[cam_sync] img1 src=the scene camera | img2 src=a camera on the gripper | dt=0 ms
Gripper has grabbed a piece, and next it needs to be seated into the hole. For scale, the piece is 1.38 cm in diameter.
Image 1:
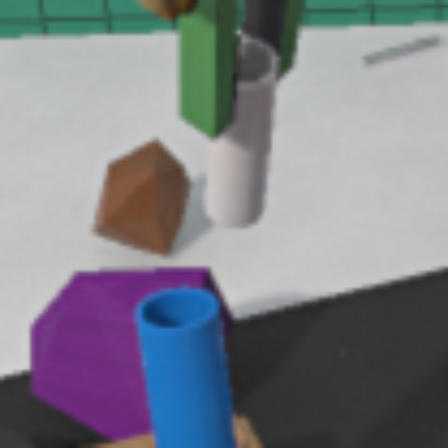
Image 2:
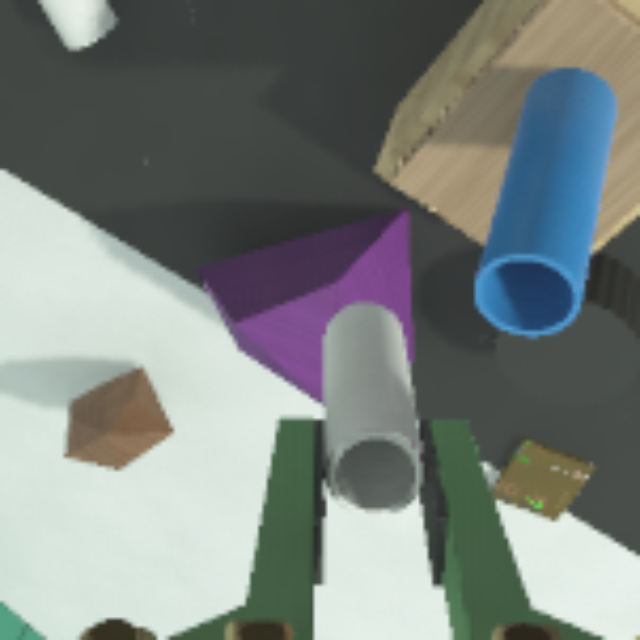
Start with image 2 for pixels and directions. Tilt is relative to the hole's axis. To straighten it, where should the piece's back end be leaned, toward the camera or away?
It should be leaned away from the camera.

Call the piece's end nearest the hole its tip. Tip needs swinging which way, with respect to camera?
Toward the camera.

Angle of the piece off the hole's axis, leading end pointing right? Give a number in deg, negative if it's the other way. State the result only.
-10

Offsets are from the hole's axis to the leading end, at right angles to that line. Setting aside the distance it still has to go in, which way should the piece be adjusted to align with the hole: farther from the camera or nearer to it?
Nearer

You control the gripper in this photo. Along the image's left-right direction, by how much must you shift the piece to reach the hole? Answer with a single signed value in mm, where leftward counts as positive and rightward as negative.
-25.2 mm

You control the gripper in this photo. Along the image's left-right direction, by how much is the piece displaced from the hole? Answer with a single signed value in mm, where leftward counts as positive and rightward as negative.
+25.2 mm
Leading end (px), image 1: [234, 204]
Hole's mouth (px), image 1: [177, 308]
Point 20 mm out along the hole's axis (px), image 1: [166, 231]
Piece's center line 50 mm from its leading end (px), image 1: [245, 68]
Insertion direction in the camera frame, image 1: [0.09, 0.85, 0.52]
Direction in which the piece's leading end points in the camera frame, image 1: [-0.07, 0.53, 0.85]
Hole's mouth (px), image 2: [527, 296]
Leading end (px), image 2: [364, 340]
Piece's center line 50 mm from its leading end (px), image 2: [374, 468]
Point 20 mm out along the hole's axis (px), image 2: [508, 376]
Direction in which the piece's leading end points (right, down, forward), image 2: [0.02, -0.45, 0.89]
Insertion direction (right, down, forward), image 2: [0.26, -0.75, 0.61]
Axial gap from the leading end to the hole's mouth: 0.0133 m
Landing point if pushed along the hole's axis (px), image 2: [381, 290]
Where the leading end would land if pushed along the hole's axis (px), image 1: [240, 254]

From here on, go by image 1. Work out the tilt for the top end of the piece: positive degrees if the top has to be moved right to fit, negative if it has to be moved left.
-6°

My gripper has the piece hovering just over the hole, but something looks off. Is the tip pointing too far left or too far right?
Too far left.

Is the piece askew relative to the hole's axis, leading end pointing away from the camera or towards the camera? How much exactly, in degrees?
Away, 27 degrees

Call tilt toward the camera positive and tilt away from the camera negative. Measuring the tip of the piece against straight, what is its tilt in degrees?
-27°

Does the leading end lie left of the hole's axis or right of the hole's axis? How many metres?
Right, 0.0161 m

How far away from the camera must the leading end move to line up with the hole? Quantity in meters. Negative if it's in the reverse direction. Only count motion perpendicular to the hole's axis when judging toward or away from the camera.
-0.0209

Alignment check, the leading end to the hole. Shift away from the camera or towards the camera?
Towards
